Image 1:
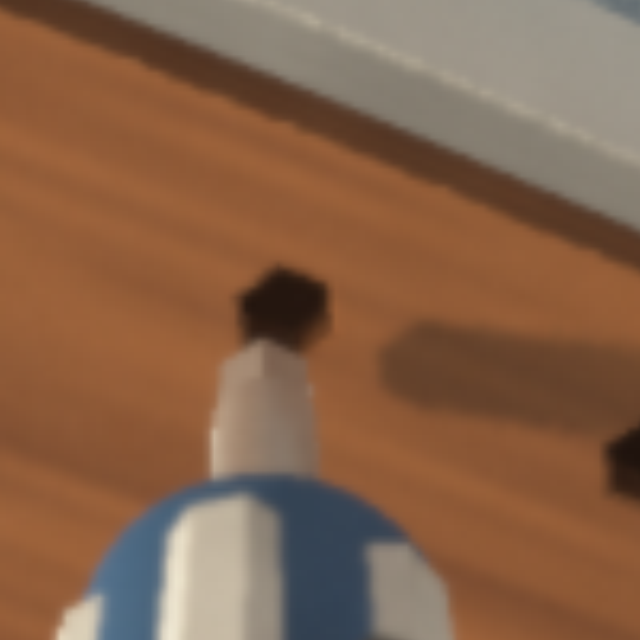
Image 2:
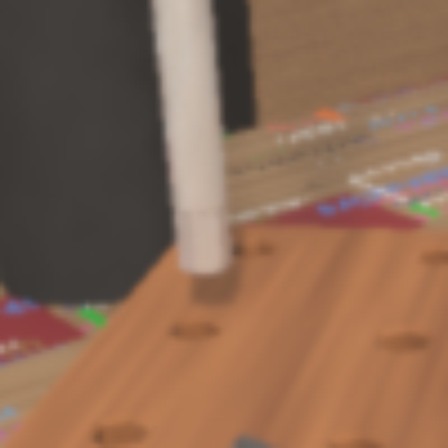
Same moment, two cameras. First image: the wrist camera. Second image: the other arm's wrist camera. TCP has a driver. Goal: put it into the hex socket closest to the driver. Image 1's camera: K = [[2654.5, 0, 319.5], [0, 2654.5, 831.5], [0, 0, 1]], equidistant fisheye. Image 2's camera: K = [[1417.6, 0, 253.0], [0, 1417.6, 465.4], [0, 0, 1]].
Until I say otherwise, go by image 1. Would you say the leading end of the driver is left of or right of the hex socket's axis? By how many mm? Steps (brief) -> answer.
Tip at (265, 383), hex socket at (288, 316)
Gap along the axis ≈ 10.3 mm
Pushed straight in, it lands at (265, 344)
Its miss has a component of 22.4 px left
Scale that way ≈ 12.38 px/mm
Offset = 22.4 / 12.38 = 1.8 mm
=> Left, 1.8 mm
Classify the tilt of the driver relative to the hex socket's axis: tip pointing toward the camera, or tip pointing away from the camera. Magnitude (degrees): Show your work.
If it were straight, the driver would be seen about 18° from end-on
It's seen about 18° from end-on
Its back end leans 18 - 18 = 0°
=> 0°
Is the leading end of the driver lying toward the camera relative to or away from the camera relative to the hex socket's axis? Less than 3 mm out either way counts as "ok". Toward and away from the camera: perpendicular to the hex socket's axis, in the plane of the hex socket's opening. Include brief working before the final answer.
Image 1: tip at (265, 383), hex socket at (288, 316)
Image 2: tip at (206, 267), hex socket at (195, 328)
Let g be the gap along the axis, d the offset away from image 1's camera, and s the offset to the right in image 1
s ≈ -1.8 mm
In image 1 it looks 5.2 mm out along the axis: 0.29 g + 0.96 d + 0.01 s = 5.2
In image 2 it looks 8.7 mm out along the axis: 0.91 g + 0.02 d + 0.41 s = 8.7
Solving: g = 10.3 mm, d = 2.3 mm
=> ok
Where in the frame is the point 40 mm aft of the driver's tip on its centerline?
(264, 579)
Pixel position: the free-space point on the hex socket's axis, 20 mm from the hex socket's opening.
(289, 393)
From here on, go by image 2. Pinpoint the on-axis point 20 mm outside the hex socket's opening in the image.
(182, 202)
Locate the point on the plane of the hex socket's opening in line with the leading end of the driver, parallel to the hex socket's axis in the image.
(212, 331)
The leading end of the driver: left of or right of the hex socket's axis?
Right
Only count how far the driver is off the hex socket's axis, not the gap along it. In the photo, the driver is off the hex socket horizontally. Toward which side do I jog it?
The left side
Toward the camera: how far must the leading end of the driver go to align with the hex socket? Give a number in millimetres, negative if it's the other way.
-1.7
